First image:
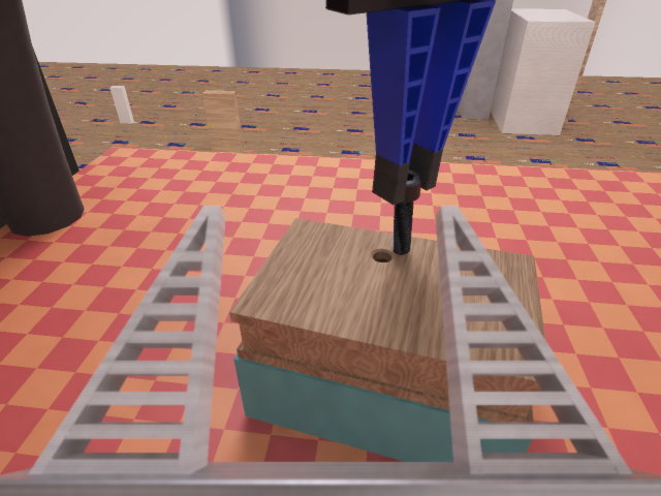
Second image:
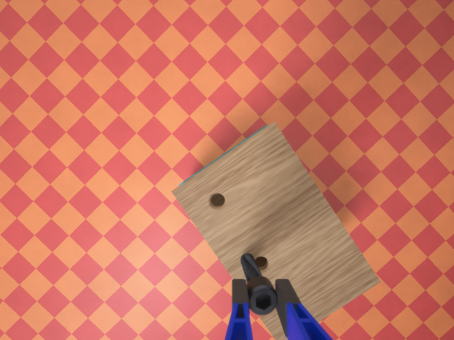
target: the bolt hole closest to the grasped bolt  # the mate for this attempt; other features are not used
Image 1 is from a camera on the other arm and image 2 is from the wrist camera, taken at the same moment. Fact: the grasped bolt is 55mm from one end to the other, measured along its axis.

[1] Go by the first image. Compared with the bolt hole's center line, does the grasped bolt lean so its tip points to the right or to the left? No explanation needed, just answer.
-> right
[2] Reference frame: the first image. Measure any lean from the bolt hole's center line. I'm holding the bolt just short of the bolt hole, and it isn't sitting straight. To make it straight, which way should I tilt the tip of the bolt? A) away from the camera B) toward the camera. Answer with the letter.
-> B
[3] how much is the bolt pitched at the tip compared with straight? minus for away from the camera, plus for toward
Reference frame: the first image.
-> -5°
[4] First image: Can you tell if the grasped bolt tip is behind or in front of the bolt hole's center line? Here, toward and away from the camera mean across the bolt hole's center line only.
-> behind
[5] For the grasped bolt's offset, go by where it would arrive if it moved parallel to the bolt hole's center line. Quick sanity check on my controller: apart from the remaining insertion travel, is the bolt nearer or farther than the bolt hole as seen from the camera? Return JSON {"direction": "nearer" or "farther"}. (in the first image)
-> {"direction": "farther"}
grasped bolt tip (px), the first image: [401, 249]
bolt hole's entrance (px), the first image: [382, 255]
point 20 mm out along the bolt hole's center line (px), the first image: [384, 229]
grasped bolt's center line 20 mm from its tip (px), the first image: [402, 225]
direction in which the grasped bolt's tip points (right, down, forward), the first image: [0.06, 0.77, 0.64]
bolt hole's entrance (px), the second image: [261, 264]
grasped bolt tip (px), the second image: [247, 259]
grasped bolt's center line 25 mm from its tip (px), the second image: [253, 274]
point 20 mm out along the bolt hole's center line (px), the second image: [265, 277]
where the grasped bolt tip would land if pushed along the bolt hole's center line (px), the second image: [246, 258]
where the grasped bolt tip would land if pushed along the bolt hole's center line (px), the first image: [401, 252]
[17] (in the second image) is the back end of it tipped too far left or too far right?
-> right
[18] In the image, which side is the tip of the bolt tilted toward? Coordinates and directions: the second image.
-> Left
